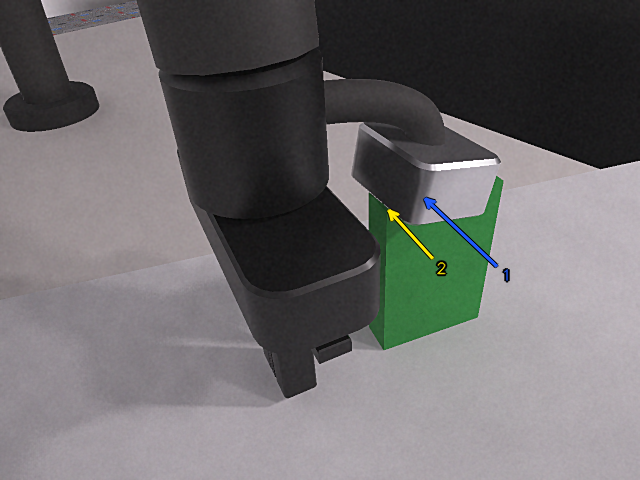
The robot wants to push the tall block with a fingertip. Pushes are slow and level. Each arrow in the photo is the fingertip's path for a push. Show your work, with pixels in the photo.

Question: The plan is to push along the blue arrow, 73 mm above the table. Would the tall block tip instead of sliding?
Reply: Center of mass: [429, 261]
Path: [496, 265] to [425, 199]
The push is 73 mm up, and the edge of the base is 9 mm past the center of mass.
Tipping takes table friction over about 0.1, and most tables have more.
Answer: Yes.
